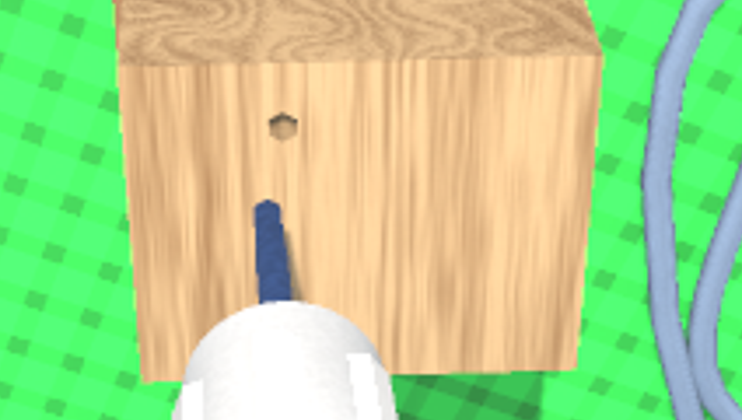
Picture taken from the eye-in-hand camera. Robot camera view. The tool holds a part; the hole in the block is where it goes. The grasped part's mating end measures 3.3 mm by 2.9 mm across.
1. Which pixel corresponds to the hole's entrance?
x=282, y=127
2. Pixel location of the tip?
x=267, y=212
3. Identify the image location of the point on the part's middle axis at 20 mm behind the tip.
x=275, y=296
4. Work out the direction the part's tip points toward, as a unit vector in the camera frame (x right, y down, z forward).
[-0.07, -0.57, 0.82]
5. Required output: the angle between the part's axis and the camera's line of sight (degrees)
23.9
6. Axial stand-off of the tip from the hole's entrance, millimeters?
15 mm
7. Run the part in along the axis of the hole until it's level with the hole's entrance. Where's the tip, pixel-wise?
x=264, y=145
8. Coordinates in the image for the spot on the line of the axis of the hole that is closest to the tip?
x=286, y=193
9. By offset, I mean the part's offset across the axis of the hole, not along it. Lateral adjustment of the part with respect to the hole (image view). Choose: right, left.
Right
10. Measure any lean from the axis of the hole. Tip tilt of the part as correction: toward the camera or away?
As correction, the tip should be tilted 5.7° toward the camera.
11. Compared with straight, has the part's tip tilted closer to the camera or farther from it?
Farther from the camera.
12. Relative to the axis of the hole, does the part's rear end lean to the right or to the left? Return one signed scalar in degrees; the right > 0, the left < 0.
1.3
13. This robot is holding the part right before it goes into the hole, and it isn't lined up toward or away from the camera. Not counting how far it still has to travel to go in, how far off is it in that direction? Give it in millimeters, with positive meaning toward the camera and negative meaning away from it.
-2 mm
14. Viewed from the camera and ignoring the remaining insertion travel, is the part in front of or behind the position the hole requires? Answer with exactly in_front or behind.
behind
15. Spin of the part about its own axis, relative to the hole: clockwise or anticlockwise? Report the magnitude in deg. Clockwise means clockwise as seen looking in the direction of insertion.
Can't tell exactly from this view: probably between 7.0 degrees clockwise and 23.0 degrees anticlockwise. A closer look or another angle would help.
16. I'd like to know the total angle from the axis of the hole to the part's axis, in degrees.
5.8
